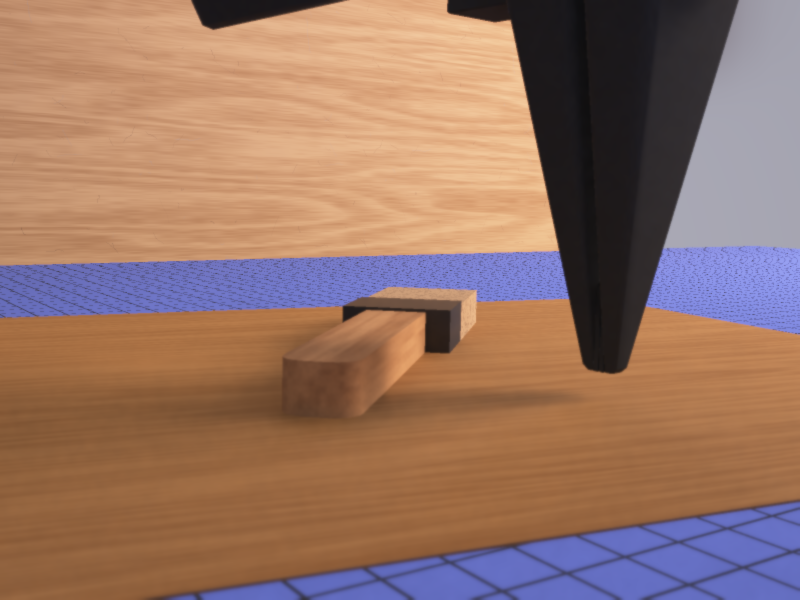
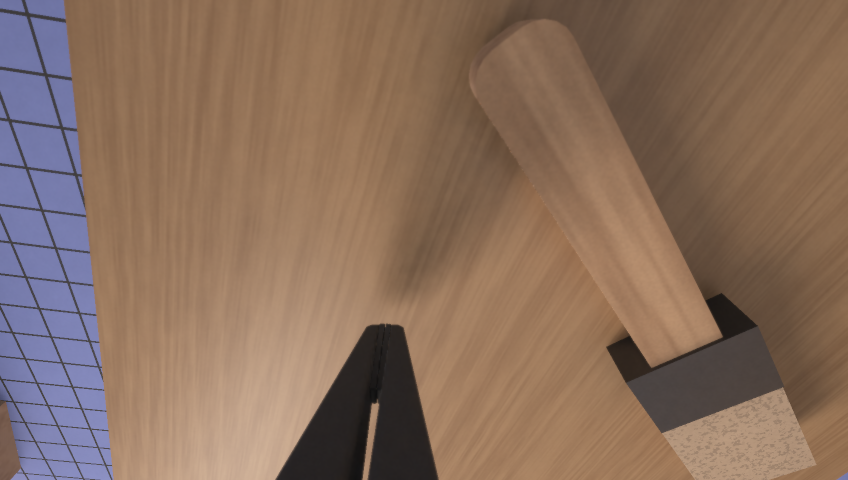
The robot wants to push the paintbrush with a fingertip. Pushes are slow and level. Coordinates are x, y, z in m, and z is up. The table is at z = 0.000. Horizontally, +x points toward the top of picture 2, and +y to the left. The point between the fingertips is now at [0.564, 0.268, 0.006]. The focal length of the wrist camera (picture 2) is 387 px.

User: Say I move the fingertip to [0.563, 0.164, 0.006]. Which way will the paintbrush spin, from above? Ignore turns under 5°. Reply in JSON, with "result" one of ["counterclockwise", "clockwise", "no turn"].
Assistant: {"result": "clockwise"}
